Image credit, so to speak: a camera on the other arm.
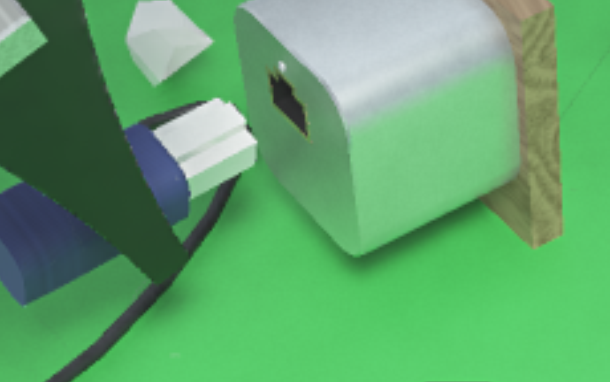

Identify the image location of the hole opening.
[288, 104]
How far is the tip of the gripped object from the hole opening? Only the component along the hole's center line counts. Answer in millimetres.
10 mm
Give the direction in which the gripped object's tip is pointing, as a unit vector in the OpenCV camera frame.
[0.75, -0.42, 0.52]
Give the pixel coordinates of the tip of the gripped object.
[237, 130]
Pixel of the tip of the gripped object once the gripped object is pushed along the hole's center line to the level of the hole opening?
[288, 107]
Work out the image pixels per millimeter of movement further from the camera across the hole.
1.8
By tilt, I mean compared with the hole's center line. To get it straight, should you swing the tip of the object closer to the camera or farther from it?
closer
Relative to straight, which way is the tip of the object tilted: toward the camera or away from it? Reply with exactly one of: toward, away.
away
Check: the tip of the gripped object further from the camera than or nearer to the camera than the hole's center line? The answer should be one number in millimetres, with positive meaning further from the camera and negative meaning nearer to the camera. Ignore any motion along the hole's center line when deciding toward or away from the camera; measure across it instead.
1
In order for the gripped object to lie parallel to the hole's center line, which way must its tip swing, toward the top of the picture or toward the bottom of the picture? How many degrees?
4 degrees down
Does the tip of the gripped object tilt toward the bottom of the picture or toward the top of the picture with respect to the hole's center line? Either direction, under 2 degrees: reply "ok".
Up
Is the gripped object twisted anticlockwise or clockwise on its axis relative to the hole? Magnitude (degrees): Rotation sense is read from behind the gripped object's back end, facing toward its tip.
16 degrees clockwise
